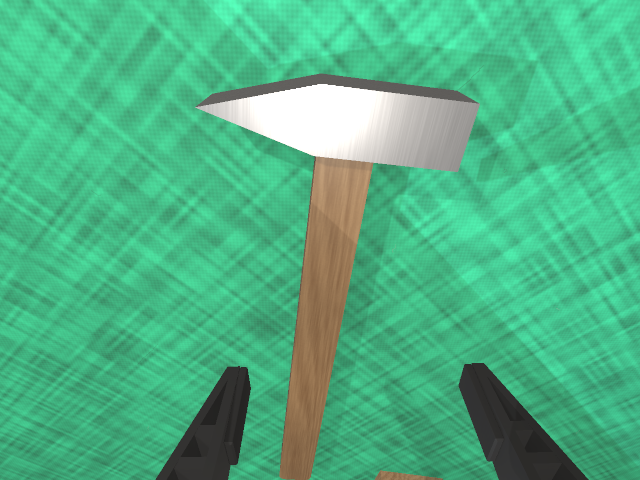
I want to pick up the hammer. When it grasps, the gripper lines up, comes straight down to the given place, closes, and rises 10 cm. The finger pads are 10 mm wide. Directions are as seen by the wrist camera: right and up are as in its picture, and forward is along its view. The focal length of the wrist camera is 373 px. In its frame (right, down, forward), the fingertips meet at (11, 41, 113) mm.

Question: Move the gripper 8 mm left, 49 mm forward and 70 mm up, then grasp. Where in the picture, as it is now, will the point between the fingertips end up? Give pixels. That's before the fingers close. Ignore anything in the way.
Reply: (326, 174)

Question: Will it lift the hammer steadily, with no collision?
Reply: Yes

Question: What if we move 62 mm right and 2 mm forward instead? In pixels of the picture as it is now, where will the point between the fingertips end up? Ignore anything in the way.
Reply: (553, 373)

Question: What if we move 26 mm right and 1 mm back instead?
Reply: (442, 377)

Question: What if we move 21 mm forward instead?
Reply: (349, 354)
